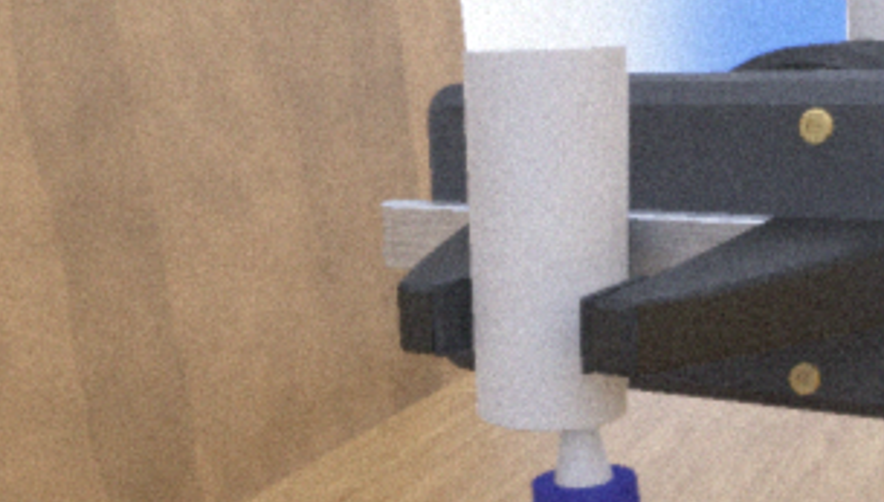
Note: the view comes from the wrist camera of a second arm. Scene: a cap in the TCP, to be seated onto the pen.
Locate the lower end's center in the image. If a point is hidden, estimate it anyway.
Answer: [552, 411]
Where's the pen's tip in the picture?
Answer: [578, 418]
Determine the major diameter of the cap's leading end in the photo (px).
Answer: 150 px
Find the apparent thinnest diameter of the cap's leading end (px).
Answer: 41 px
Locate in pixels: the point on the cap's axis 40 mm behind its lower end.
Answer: [545, 98]
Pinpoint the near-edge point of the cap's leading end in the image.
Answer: [553, 432]
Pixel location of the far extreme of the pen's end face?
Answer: [577, 414]
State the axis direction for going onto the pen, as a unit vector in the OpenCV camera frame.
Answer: [0.11, 0.95, 0.28]
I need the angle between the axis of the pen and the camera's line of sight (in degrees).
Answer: 76 degrees
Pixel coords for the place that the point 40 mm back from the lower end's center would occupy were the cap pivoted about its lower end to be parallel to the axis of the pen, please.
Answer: [521, 100]
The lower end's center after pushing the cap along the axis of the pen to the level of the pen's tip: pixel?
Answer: [552, 420]
